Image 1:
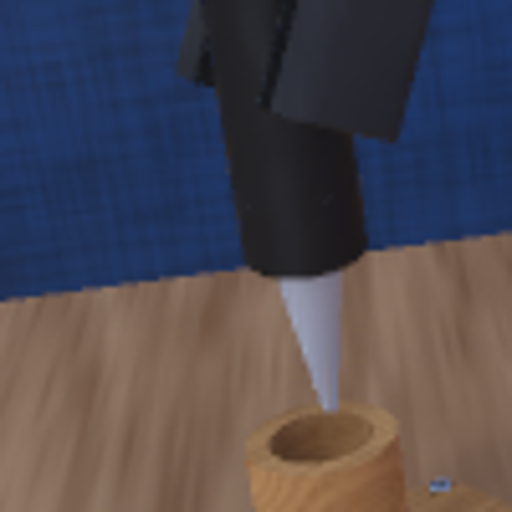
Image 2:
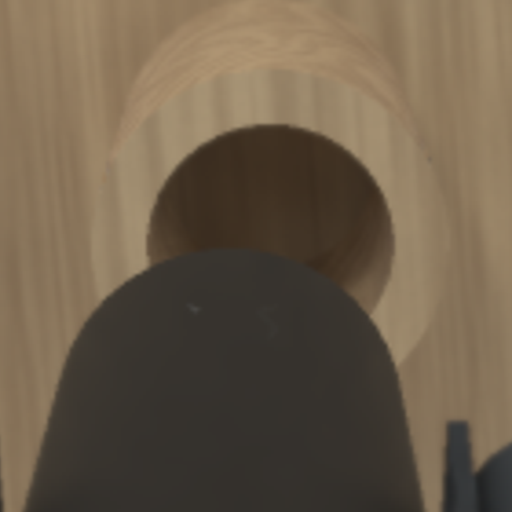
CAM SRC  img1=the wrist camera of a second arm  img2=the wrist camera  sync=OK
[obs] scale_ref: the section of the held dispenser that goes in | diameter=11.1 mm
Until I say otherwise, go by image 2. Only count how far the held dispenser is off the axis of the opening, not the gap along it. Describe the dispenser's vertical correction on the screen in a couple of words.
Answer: Move it up
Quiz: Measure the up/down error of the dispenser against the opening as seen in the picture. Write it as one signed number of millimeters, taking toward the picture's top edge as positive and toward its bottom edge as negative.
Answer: -1.2 mm
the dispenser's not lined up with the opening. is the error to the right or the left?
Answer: to the left
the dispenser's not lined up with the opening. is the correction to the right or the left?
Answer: to the right
